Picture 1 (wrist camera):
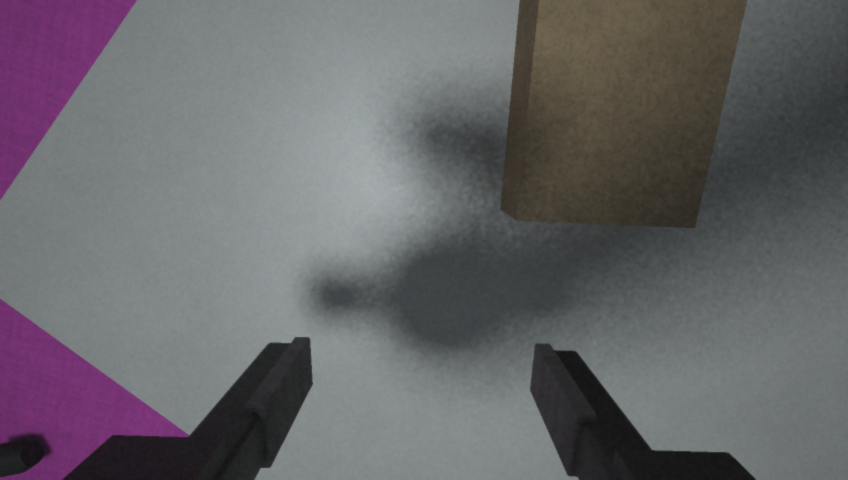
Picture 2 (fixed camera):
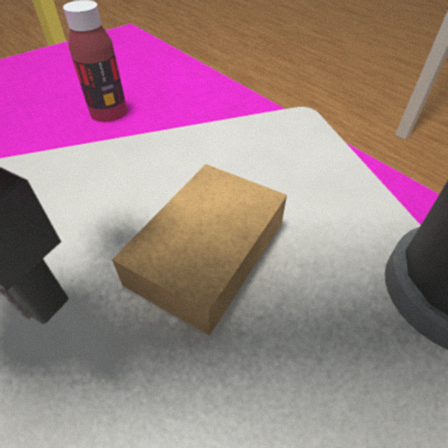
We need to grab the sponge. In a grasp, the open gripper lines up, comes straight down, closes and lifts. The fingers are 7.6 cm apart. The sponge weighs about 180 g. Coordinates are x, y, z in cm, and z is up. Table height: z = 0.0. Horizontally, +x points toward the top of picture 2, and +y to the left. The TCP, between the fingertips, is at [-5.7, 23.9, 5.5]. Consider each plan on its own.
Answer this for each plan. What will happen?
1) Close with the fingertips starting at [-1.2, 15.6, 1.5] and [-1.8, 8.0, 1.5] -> A finger hits the sponge on the way in.
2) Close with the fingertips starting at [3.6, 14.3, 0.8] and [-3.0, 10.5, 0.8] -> A finger hits the sponge on the way in.
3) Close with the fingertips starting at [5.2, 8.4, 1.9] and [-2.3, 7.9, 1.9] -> It slips out as the fingers close.
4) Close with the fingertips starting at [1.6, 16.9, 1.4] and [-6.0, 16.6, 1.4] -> It slips out as the fingers close.
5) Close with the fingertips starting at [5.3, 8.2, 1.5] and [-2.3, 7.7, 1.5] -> It slips out as the fingers close.
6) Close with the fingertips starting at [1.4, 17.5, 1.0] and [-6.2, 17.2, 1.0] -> It slips out as the fingers close.
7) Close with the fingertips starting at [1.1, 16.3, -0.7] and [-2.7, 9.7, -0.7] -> A finger hits the table on the way in.
